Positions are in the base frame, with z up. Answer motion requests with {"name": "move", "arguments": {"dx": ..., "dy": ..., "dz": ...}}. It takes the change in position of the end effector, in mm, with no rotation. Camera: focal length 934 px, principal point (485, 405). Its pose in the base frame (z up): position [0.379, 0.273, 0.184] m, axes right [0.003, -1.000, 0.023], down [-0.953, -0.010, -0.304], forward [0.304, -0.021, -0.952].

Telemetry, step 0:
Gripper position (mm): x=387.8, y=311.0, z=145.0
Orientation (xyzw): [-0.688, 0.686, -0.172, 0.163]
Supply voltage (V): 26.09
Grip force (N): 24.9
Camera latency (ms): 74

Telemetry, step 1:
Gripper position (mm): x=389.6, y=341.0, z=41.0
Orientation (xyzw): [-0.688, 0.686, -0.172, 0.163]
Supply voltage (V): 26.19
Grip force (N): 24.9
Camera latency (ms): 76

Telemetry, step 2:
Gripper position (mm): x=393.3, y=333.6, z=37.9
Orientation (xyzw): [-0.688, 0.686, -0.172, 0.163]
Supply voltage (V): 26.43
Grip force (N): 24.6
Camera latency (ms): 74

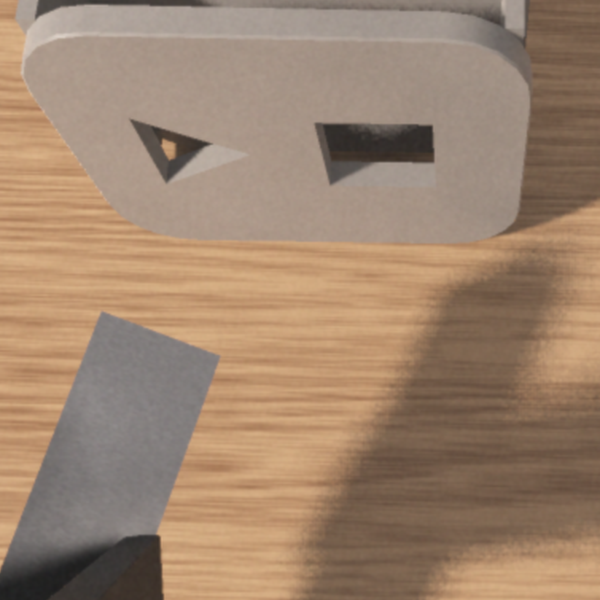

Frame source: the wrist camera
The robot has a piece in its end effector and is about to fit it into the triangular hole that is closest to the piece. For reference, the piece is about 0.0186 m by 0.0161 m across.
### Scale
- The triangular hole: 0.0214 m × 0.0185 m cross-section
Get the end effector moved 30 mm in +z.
{"name": "move", "arguments": {"dx": 0.0, "dy": 0.0, "dz": 30.0}}

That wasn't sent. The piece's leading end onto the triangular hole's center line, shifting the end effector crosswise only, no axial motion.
{"name": "move", "arguments": {"dx": 0.0, "dy": 3.4, "dz": -11.6}}

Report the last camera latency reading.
74 ms
